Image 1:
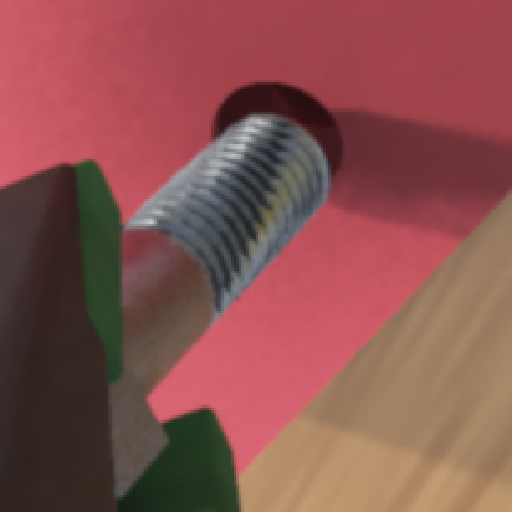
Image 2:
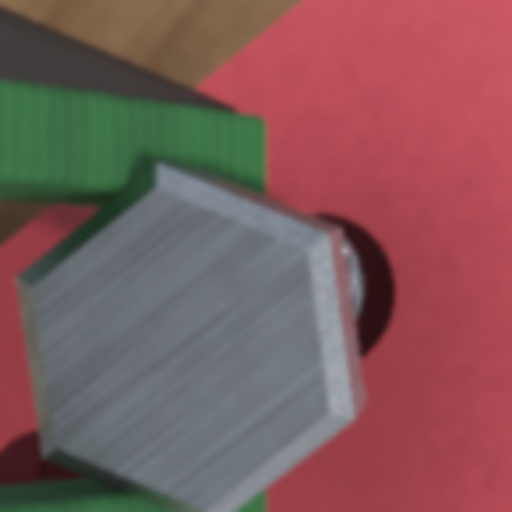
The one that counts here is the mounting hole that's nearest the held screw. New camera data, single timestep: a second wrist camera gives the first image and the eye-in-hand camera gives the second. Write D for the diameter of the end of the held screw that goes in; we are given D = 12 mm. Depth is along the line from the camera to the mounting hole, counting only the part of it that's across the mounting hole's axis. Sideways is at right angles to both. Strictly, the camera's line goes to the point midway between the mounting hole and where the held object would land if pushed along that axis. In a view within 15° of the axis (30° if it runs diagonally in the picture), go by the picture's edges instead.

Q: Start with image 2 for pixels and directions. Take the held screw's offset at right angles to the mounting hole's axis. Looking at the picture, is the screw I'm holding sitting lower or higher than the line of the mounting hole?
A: higher
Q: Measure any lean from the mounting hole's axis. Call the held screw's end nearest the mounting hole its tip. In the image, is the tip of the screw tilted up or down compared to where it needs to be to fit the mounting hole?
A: up
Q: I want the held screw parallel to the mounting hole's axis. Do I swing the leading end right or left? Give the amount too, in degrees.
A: Right, 6°
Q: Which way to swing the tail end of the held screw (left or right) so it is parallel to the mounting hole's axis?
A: Left
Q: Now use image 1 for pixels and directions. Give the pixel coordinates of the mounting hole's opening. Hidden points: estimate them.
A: (275, 143)
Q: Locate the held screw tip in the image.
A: (275, 167)
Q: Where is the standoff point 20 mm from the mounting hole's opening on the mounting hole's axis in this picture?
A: (210, 249)
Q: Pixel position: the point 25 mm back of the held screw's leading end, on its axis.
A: (152, 290)
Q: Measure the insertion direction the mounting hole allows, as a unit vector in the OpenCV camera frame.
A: [0.40, -0.56, 0.72]
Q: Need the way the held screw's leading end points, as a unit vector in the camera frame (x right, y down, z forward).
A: [0.52, -0.49, 0.70]
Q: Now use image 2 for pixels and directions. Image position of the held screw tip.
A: (293, 283)
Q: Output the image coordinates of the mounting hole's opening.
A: (317, 292)
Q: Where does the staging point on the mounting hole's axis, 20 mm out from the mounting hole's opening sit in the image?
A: (257, 286)
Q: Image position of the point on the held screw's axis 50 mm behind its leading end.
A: (181, 349)
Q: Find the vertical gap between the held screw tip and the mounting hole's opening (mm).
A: 4.2 mm
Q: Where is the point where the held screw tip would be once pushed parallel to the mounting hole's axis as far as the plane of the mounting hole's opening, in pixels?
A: (304, 285)
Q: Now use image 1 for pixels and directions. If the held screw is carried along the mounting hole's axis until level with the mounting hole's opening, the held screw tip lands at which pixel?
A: (288, 146)
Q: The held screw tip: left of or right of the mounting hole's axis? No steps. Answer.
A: Right
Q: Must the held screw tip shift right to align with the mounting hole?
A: No
